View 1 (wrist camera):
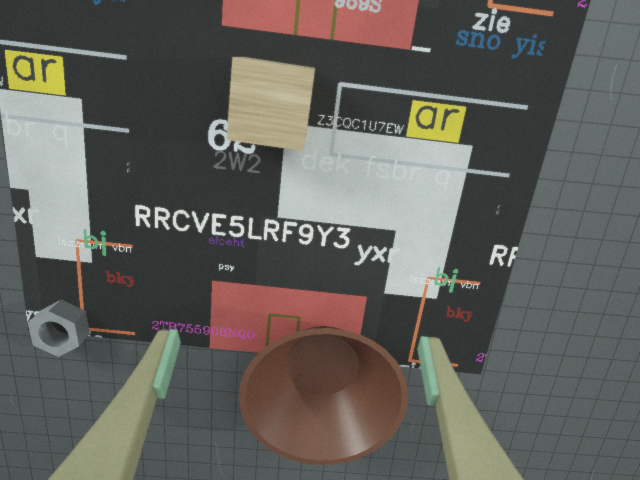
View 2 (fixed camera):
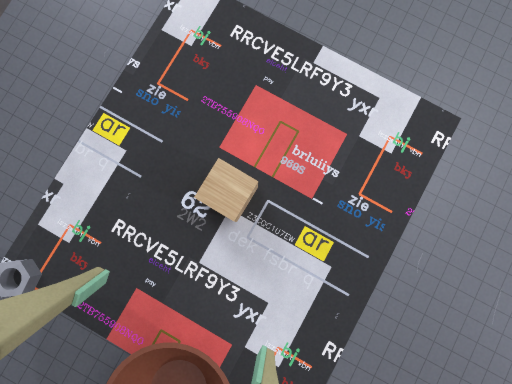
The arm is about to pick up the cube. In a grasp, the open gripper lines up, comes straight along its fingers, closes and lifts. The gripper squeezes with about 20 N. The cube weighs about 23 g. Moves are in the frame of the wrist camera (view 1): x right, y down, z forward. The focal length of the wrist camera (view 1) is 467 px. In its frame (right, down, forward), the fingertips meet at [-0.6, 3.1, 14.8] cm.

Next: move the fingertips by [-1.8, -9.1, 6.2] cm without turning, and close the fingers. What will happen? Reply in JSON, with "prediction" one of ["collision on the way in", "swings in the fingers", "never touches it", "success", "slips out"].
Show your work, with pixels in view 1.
Open fingertips: [181, 105] and [350, 111]
Their height above the table: 1.8 cm
Way in: clear.
The fingers overlap it by 1.7 cm from their tips.
Width at the pads: 3.4 cm
Once gripped, the pads press on it about 5° from head-on.
Weight: about 23 g
Center of mass: [273, 102]
The pads can hold that.
Answer: {"prediction": "success"}

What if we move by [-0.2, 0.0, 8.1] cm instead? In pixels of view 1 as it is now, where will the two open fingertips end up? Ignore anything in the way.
[225, 301] and [381, 306]

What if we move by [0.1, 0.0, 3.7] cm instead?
[210, 316] and [402, 321]

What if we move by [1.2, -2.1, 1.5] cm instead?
[226, 266] and [443, 273]

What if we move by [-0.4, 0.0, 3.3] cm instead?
[195, 317] and [391, 323]

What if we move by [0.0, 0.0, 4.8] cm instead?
[214, 311] and [395, 317]

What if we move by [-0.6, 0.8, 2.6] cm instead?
[185, 343] and [389, 349]
